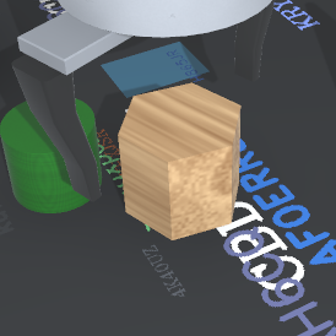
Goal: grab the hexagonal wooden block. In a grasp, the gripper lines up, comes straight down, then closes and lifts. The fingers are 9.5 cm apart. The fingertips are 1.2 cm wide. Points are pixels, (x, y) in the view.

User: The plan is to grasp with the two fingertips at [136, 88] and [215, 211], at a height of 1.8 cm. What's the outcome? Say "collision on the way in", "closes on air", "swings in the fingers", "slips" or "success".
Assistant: success
